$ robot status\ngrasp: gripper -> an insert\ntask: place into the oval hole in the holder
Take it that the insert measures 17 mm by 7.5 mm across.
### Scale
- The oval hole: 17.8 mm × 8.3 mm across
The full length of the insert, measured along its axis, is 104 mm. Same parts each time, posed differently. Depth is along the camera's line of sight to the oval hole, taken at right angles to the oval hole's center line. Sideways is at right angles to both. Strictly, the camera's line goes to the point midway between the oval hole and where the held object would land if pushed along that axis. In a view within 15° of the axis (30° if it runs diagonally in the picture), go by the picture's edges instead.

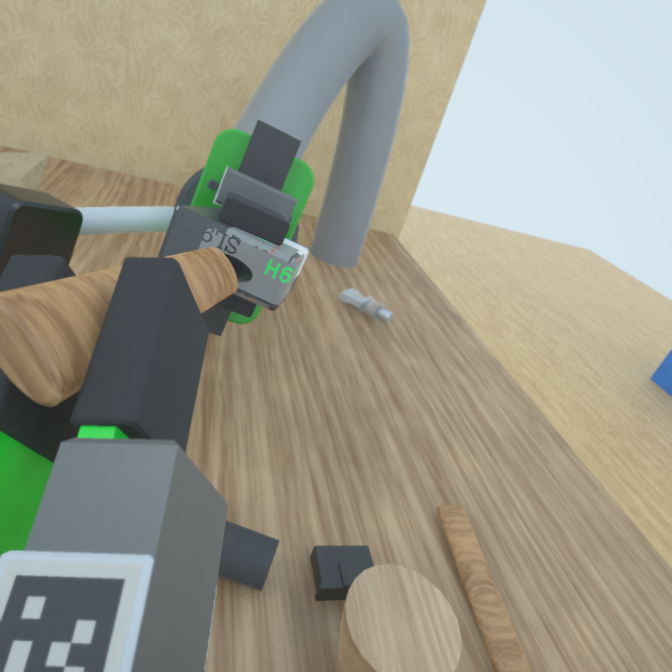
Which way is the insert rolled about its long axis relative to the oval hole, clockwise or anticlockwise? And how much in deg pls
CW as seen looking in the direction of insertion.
clockwise, 38 deg
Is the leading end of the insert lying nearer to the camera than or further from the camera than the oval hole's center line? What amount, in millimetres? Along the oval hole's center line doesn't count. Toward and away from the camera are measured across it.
further, 0.3 mm
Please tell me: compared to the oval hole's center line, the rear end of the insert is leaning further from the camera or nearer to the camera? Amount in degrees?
0 deg
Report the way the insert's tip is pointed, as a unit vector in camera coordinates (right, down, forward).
[0.04, -0.23, 0.97]

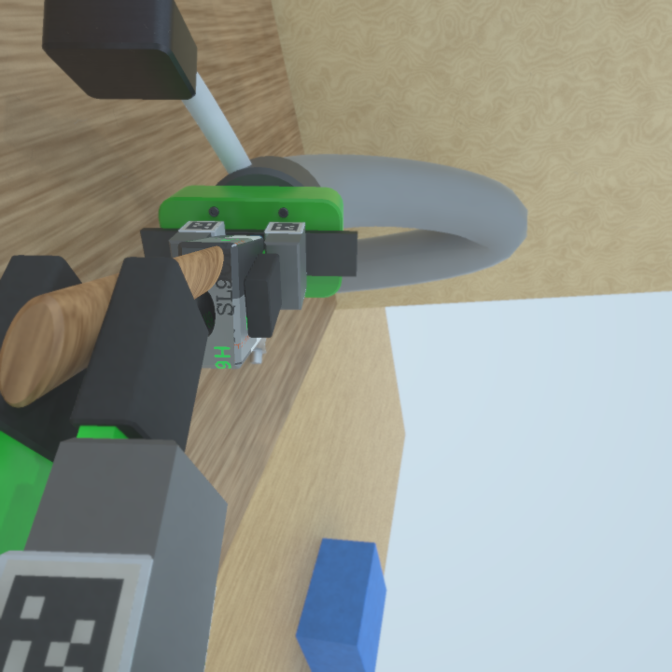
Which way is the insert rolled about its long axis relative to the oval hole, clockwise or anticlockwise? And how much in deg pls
clockwise, 25 deg
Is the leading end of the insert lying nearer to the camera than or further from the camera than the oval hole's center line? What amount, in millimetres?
nearer, 11.8 mm
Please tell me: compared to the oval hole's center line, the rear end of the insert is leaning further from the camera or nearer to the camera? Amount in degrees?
nearer, 2 deg
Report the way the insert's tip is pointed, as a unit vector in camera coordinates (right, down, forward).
[-0.02, -0.24, 0.97]

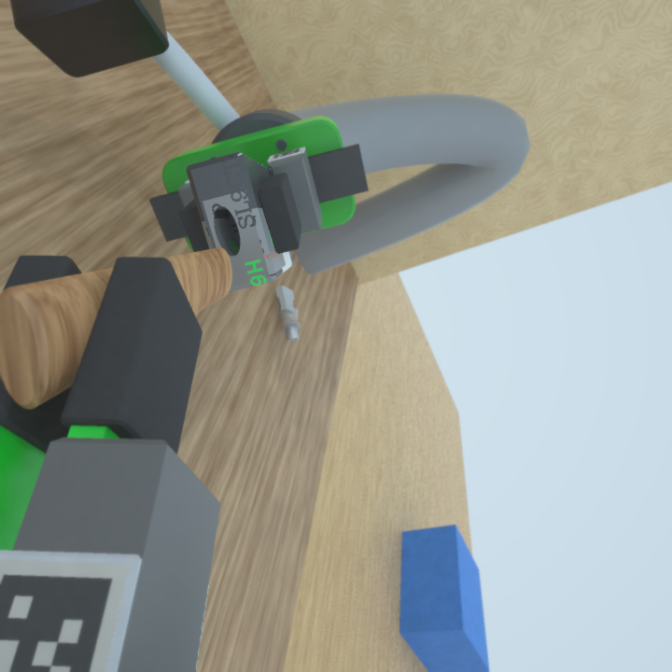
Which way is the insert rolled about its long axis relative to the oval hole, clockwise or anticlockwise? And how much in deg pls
clockwise, 14 deg
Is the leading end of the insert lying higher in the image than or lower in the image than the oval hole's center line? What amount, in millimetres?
lower, 13.2 mm
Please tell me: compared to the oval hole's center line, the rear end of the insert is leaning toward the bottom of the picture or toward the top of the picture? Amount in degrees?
up, 1 deg
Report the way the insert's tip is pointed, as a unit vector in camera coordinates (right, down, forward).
[0.04, -0.22, 0.97]

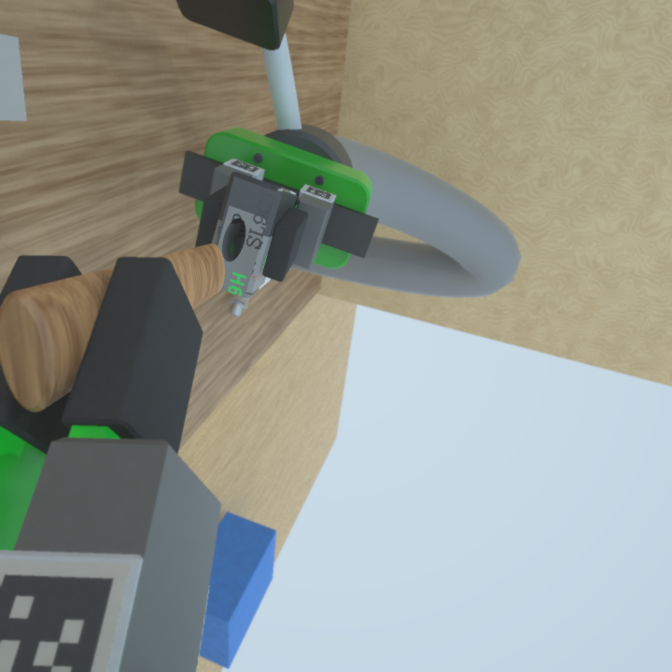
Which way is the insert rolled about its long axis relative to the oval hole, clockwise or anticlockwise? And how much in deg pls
anticlockwise, 18 deg
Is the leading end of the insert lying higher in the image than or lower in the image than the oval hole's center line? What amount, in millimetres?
lower, 7.9 mm
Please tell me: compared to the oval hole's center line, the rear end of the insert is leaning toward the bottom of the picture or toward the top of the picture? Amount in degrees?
0 deg
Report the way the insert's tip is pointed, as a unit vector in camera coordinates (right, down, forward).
[0.00, -0.24, 0.97]

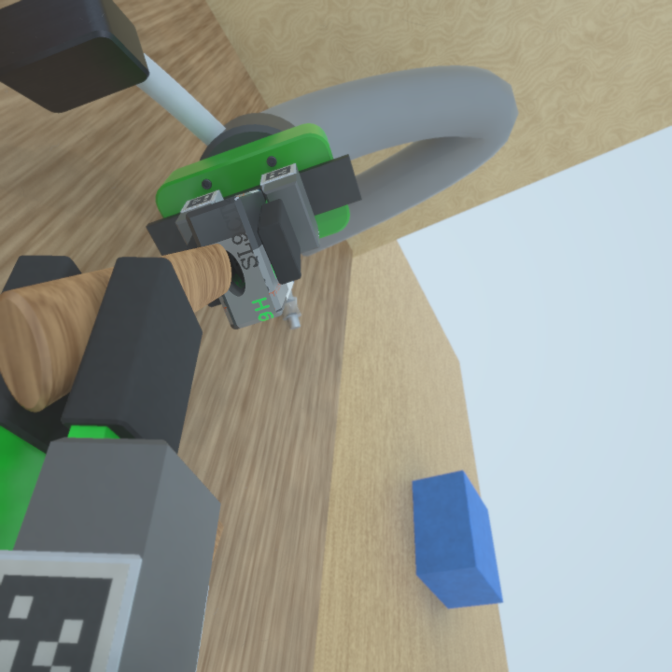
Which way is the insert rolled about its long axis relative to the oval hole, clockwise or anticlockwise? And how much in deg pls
clockwise, 14 deg
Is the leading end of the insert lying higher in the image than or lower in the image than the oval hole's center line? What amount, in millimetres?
higher, 4.2 mm
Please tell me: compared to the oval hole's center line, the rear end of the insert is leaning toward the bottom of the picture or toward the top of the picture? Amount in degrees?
up, 5 deg
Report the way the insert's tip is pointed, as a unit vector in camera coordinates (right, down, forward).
[0.03, -0.24, 0.97]

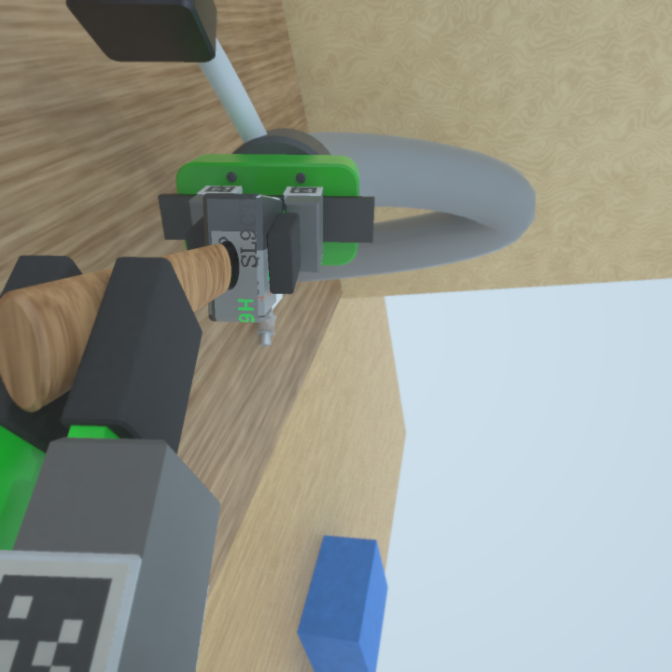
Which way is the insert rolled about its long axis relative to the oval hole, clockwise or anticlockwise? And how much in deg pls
0 deg
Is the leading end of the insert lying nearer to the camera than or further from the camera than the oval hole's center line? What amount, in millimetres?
0.0 mm
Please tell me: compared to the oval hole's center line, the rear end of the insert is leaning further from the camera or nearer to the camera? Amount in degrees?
0 deg
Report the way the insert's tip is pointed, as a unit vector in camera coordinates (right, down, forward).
[0.03, -0.24, 0.97]

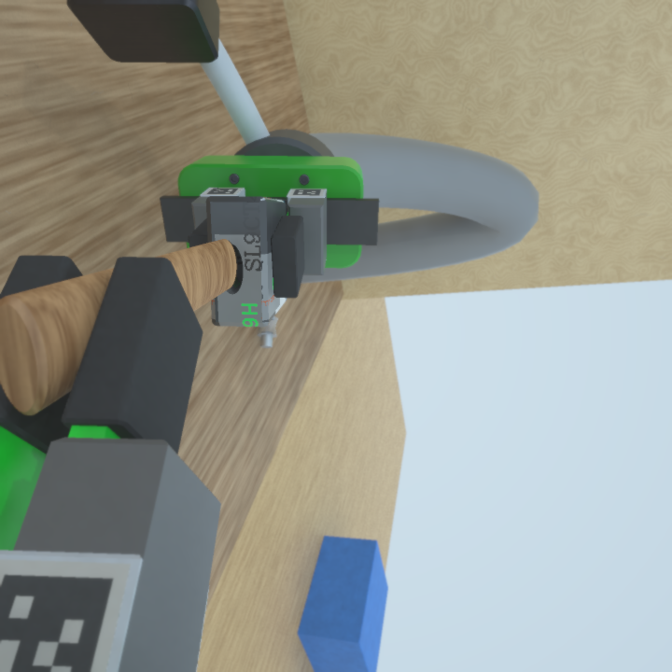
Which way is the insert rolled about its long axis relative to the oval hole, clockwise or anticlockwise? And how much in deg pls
0 deg
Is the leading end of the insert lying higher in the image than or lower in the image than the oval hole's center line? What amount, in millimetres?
higher, 2.6 mm
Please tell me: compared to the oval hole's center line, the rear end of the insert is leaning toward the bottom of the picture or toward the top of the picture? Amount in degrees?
down, 1 deg
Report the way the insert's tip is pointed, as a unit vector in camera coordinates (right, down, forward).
[0.05, -0.26, 0.96]
